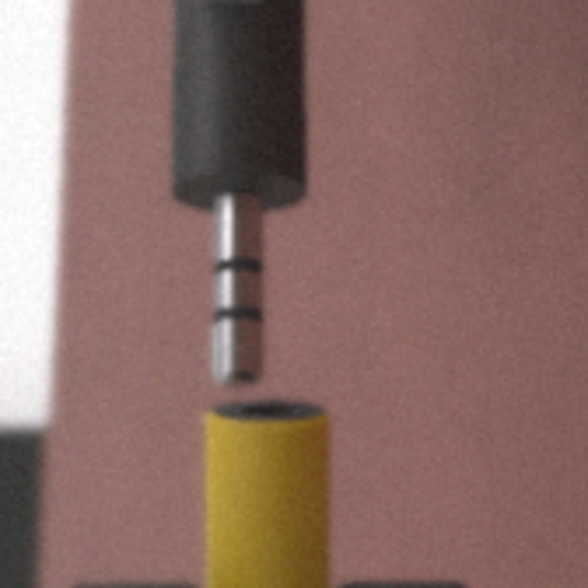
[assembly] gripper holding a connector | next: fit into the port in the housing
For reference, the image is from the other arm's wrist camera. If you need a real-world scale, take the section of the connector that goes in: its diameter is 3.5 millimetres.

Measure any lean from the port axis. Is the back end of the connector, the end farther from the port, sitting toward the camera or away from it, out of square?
Away from it
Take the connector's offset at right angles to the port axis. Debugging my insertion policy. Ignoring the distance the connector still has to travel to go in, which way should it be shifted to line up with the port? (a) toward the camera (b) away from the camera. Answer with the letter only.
a
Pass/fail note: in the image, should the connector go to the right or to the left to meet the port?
To the right
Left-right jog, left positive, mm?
-2.0 mm
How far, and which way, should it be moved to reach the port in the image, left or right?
2.0 mm right
